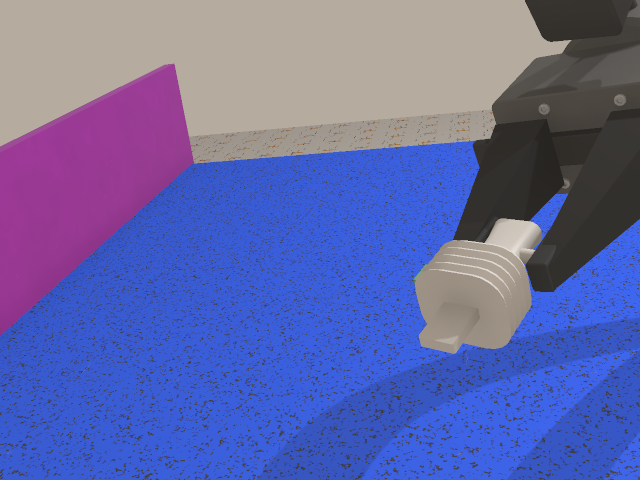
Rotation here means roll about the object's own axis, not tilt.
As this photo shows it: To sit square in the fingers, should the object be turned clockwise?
No
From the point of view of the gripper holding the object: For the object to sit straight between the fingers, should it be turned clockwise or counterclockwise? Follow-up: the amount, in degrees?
Clockwise, 8 degrees
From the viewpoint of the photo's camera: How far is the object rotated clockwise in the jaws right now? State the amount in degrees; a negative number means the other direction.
8
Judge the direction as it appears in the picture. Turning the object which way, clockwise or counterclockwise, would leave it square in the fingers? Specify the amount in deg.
Counterclockwise, 8 degrees
